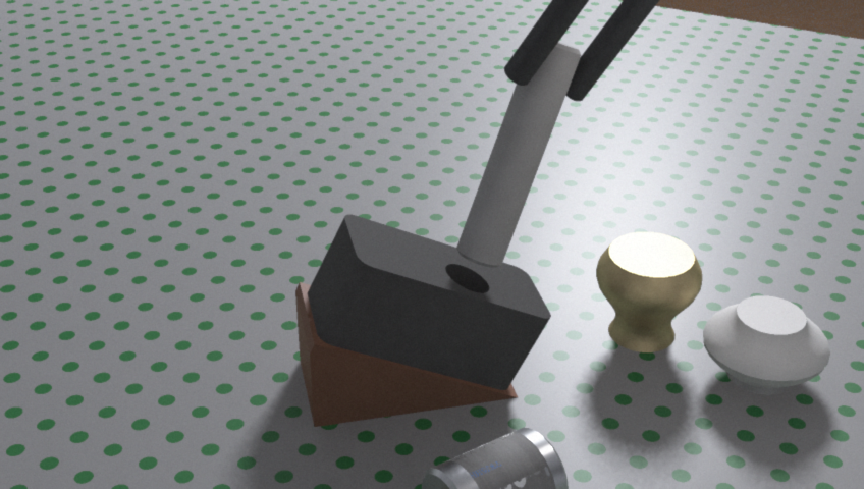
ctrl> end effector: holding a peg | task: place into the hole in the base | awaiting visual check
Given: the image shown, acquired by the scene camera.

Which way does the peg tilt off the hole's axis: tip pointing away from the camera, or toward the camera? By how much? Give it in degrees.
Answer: toward, 8.4°

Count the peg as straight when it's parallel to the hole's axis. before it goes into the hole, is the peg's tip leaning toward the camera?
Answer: yes

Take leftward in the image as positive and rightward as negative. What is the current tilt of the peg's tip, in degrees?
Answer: -8.4°

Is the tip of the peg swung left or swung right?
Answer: It's swung right.

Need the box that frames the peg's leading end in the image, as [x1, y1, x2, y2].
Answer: [458, 250, 497, 267]

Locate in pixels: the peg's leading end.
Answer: (478, 259)

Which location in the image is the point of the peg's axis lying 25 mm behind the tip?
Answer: (494, 214)

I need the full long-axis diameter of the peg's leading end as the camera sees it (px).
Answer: 40 px

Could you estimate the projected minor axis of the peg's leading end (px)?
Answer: 9 px

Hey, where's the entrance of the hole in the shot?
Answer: (467, 278)

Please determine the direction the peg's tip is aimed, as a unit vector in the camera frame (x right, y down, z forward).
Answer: [-0.33, 0.91, 0.24]

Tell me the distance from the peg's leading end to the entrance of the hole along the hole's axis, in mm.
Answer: 12.1 mm

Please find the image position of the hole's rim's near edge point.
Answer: (462, 286)

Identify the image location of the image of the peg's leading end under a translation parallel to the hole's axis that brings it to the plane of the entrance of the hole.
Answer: (467, 278)

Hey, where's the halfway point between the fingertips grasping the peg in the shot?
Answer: (542, 85)
